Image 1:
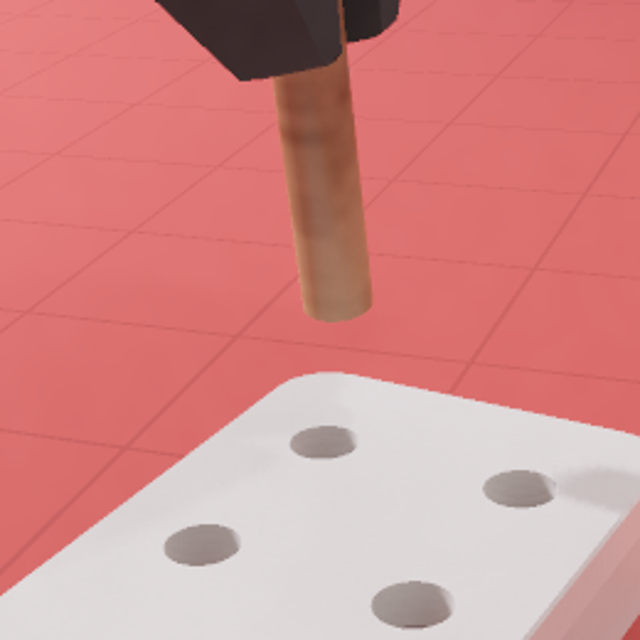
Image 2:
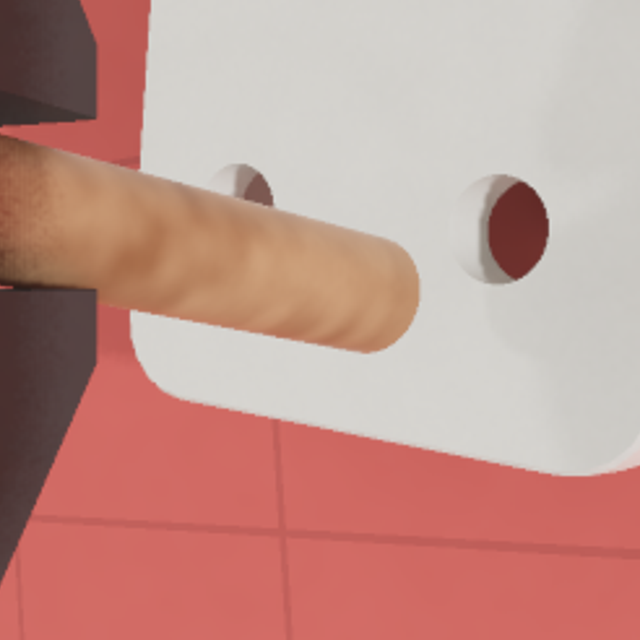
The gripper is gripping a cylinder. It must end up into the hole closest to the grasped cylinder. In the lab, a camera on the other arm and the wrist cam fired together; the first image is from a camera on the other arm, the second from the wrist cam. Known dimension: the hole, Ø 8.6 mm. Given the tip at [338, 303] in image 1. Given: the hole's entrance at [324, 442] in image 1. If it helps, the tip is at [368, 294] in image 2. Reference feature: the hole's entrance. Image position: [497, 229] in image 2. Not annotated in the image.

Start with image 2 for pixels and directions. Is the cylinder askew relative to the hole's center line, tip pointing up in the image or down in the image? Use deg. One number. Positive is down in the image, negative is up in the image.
+8

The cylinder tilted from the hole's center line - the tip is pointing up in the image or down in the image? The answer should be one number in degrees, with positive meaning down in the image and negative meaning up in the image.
+8

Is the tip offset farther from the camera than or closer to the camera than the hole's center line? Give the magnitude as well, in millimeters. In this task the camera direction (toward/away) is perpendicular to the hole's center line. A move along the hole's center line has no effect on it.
farther, 0.3 mm

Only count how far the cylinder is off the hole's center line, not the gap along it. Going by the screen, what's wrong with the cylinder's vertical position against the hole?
It's low
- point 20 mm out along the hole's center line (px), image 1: [315, 288]
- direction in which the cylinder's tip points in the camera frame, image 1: [0.11, 0.78, 0.62]
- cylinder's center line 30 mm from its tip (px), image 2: [64, 225]
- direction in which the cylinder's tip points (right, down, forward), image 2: [0.77, 0.14, 0.62]
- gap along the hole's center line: 16.1 mm
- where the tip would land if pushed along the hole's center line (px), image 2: [493, 293]
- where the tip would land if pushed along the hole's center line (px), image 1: [344, 424]

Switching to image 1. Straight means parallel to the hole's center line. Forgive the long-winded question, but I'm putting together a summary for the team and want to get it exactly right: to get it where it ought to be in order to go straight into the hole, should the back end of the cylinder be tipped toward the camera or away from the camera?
Away
